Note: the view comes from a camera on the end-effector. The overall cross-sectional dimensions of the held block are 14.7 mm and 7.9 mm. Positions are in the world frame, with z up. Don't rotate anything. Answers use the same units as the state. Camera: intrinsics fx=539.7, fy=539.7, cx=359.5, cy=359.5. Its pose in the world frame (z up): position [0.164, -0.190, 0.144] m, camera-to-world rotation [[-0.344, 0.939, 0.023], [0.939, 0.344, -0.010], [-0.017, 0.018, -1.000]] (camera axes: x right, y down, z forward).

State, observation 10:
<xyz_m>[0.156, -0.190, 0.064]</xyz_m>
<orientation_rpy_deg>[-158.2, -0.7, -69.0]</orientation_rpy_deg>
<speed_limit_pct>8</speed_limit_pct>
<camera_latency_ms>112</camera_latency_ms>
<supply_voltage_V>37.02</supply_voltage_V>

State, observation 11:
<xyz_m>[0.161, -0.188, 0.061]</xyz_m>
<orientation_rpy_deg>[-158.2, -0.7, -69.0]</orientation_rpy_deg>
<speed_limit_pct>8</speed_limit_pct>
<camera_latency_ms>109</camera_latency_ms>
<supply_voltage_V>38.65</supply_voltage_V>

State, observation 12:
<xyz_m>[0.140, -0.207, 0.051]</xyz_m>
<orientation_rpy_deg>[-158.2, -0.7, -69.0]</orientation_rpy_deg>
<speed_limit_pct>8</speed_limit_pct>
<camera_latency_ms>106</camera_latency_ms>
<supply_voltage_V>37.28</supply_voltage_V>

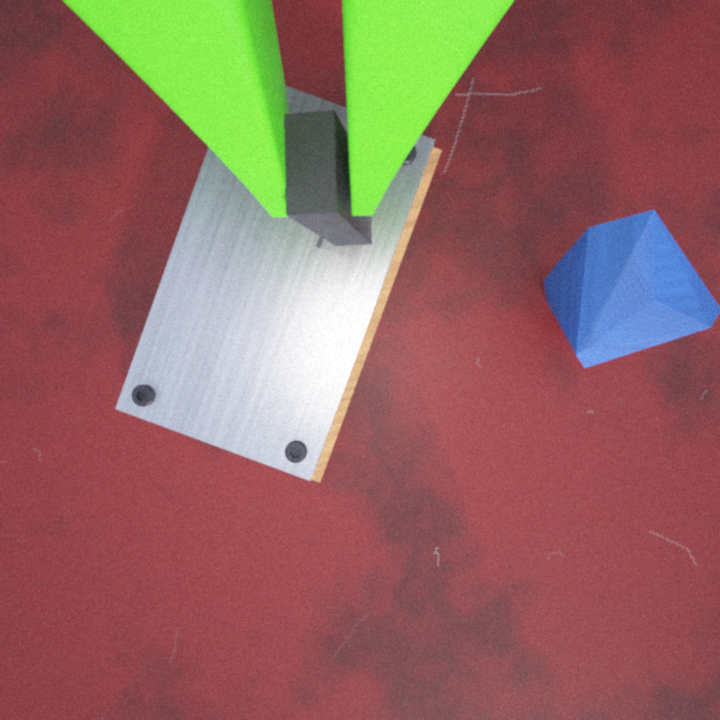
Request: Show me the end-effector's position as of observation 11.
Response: [0.161, -0.188, 0.061]

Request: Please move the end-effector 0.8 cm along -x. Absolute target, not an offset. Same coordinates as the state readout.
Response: [0.132, -0.207, 0.051]
